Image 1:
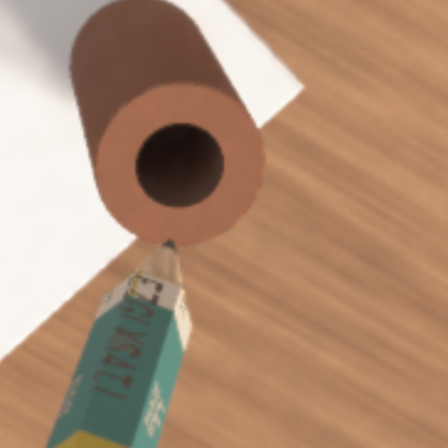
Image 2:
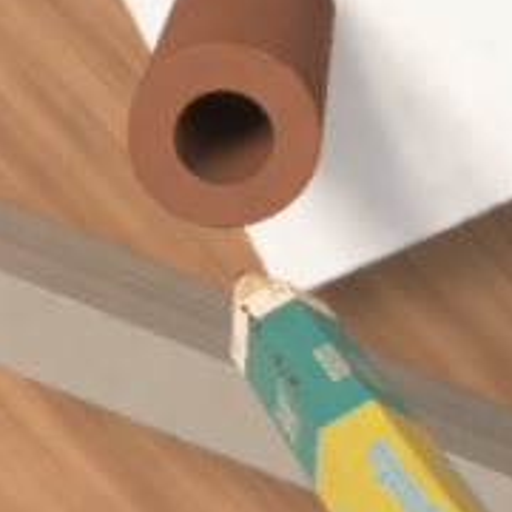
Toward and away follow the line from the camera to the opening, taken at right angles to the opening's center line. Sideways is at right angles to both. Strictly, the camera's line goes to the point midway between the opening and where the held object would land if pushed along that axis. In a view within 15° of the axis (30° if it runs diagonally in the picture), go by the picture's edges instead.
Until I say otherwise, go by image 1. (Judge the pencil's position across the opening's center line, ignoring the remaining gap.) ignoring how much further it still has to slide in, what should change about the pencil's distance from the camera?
make it farther
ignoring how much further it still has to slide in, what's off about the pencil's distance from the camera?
it's too close
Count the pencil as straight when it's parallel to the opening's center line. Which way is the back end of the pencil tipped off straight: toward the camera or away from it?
The back end is tipped away from the camera.
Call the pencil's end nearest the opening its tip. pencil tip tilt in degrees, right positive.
16
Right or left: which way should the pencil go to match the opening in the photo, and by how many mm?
Right, 5 mm
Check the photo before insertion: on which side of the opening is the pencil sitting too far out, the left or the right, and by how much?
The left, 5 mm
